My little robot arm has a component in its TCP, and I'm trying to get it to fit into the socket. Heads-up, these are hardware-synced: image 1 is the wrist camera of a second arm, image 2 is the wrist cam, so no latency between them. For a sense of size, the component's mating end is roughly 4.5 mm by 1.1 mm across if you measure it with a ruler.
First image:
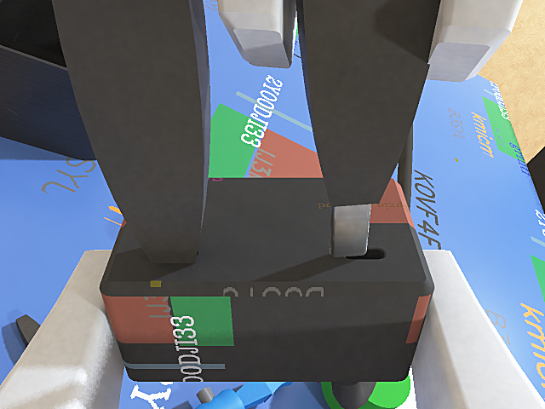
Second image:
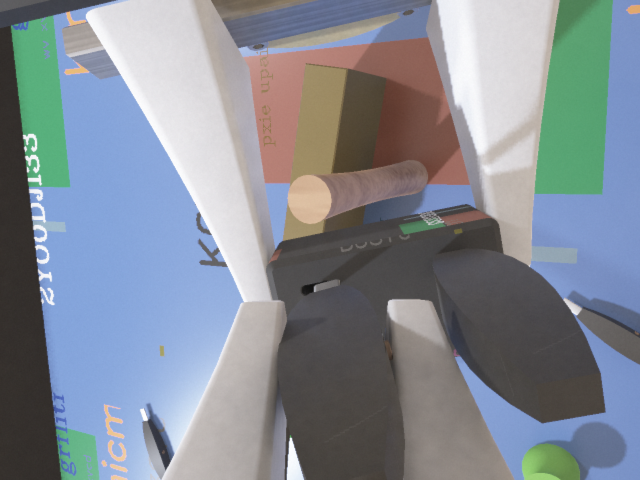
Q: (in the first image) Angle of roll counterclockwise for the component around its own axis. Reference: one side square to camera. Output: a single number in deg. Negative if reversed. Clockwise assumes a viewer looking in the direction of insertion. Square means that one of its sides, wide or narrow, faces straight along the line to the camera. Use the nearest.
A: 13
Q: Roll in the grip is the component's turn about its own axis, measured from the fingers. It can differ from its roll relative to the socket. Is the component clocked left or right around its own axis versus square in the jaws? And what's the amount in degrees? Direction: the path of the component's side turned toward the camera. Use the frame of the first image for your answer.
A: Right, 14 degrees
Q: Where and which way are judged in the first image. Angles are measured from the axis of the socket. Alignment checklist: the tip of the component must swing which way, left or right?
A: left
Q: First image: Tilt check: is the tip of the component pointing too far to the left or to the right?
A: right
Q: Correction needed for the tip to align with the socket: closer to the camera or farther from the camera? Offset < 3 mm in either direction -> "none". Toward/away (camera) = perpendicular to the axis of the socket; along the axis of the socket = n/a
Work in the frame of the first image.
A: none
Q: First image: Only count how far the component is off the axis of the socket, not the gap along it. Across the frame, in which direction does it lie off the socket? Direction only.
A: left
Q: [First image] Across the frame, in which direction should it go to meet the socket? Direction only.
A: right
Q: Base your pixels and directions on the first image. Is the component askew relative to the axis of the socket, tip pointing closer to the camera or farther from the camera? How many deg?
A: Farther, 1 degree
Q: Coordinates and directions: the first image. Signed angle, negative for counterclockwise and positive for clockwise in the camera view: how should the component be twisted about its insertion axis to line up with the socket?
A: 3°
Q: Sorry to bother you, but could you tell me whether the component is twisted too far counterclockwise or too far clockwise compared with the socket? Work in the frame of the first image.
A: Counterclockwise
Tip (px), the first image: (348, 253)
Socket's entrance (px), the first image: (364, 253)
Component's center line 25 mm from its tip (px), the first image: (360, 57)
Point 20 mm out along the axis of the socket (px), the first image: (387, 107)
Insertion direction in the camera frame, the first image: [0.00, 0.78, 0.63]
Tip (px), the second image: (327, 284)
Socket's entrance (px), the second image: (316, 288)
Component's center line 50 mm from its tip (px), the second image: (345, 436)
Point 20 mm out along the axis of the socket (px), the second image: (310, 328)
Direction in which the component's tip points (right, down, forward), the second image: [-0.02, -0.18, 0.98]
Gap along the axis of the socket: 0.3 mm
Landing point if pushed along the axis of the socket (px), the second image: (327, 284)
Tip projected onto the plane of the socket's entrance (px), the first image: (348, 254)
